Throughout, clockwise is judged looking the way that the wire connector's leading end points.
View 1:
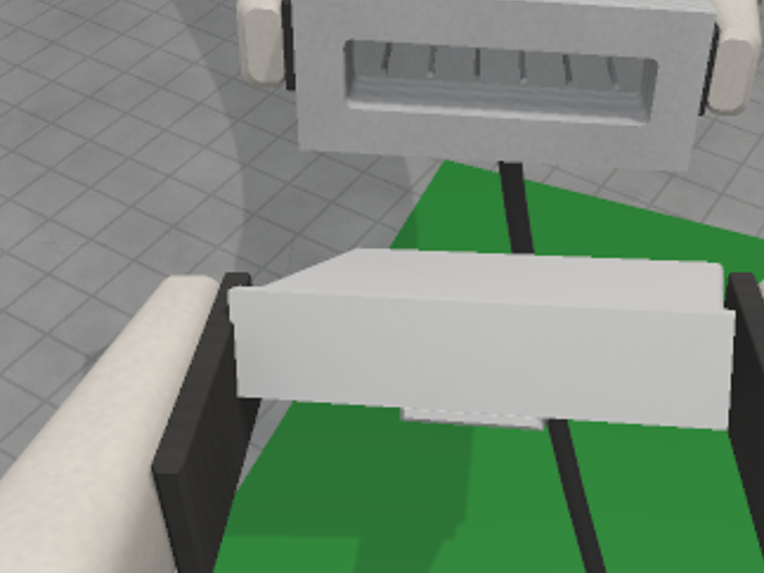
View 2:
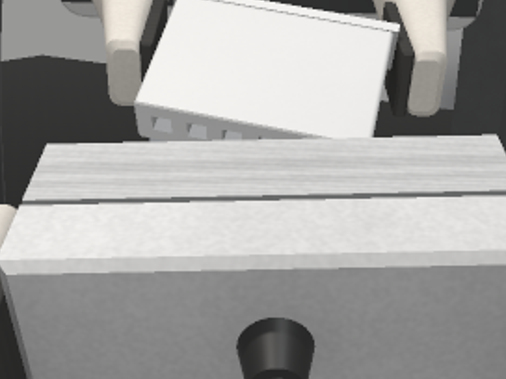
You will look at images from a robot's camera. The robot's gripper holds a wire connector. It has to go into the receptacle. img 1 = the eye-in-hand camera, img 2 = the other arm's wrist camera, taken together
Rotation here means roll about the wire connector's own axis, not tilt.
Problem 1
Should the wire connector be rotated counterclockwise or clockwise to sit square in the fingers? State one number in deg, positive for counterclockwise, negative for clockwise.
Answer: 0.6
